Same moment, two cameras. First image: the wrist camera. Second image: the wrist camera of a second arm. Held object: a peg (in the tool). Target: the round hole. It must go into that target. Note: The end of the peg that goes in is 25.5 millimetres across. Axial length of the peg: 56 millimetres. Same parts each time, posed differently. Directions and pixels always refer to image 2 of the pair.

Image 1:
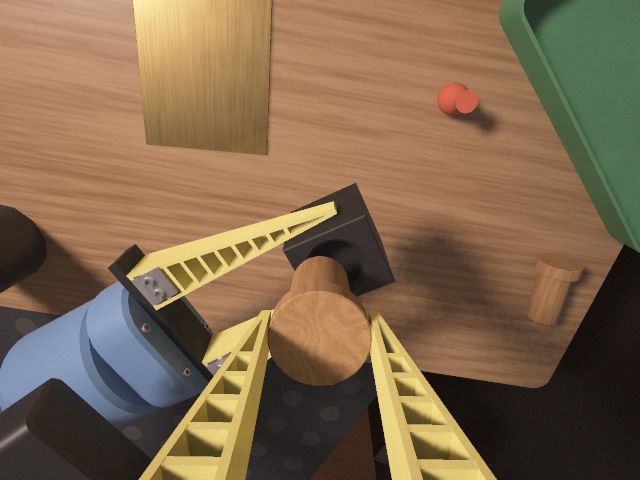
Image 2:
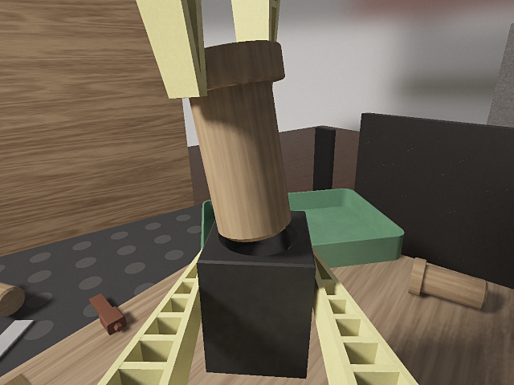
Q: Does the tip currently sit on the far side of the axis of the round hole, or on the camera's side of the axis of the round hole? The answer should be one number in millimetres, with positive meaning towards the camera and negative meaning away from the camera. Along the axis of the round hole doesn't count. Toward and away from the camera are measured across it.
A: 8
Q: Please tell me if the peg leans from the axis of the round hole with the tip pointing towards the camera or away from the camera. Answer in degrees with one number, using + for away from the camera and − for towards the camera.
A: -5
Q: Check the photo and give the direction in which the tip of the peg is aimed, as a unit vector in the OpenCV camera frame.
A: [0.17, 0.94, 0.28]
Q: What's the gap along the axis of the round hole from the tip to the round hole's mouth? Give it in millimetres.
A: 7 mm

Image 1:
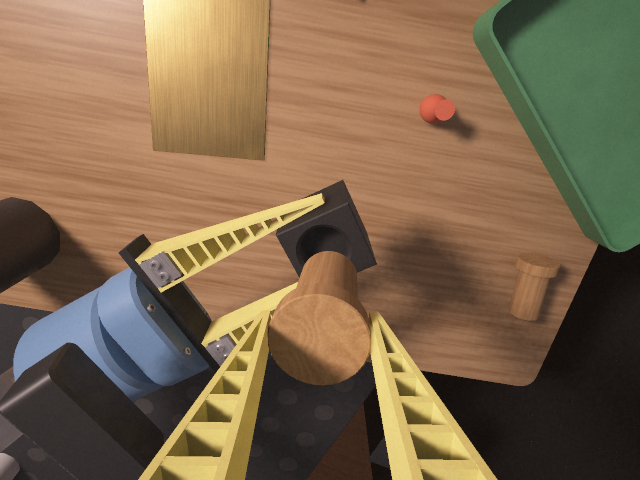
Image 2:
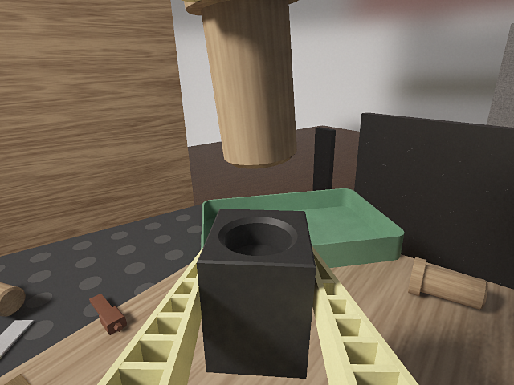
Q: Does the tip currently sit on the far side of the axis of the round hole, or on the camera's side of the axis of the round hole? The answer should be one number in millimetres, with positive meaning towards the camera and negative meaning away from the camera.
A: -2
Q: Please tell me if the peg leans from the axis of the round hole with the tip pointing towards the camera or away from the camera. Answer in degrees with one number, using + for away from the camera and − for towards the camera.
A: 2
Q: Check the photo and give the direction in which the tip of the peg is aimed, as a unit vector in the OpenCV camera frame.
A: [0.11, 0.91, 0.41]
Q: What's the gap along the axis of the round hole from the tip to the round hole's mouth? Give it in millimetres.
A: 29 mm

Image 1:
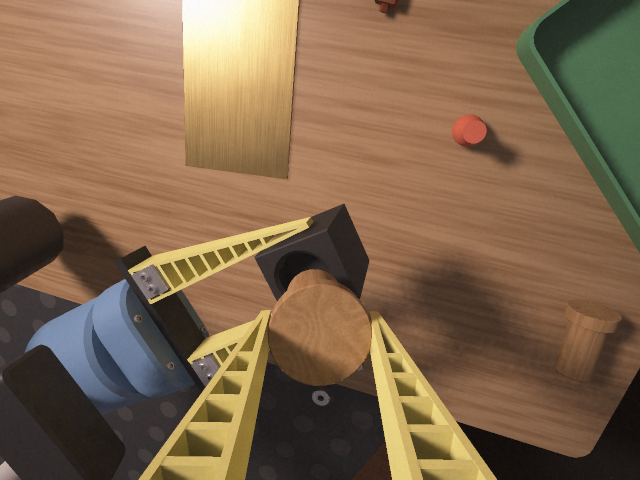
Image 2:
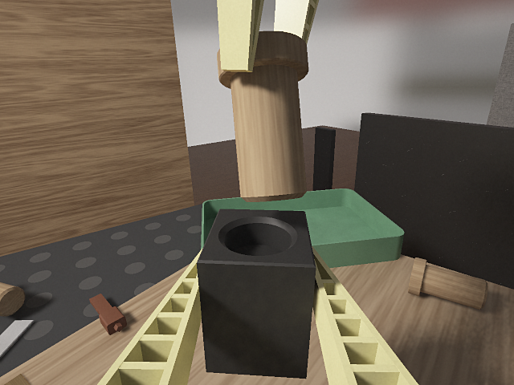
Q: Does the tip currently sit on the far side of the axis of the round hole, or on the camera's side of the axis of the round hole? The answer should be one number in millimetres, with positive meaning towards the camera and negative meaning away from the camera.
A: -6
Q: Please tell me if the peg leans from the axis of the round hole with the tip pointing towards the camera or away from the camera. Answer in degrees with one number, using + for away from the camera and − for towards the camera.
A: -20
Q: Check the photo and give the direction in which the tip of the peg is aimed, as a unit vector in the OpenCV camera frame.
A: [0.09, 1.00, 0.04]
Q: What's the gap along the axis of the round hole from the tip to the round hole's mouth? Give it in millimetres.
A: 12 mm

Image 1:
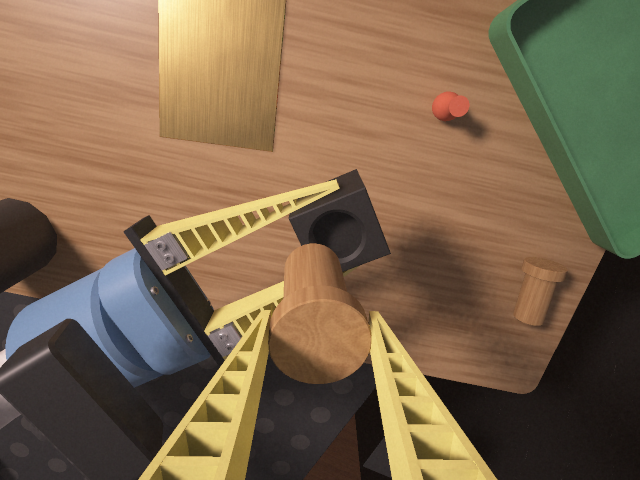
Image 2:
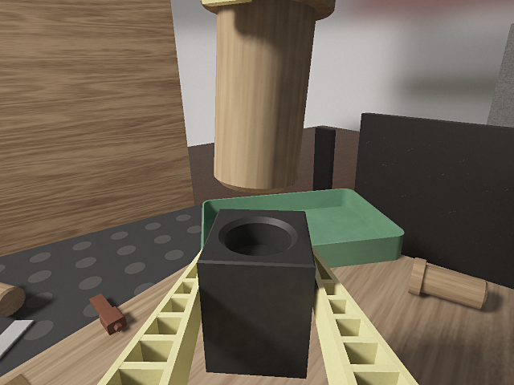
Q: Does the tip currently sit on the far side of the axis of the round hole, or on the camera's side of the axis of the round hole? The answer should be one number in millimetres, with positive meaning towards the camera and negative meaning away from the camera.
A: 13
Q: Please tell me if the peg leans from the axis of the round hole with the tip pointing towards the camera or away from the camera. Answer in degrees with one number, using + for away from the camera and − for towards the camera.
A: -3
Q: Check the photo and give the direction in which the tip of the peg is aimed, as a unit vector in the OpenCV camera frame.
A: [-0.06, 0.94, 0.34]
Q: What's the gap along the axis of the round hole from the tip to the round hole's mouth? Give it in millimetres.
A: 26 mm
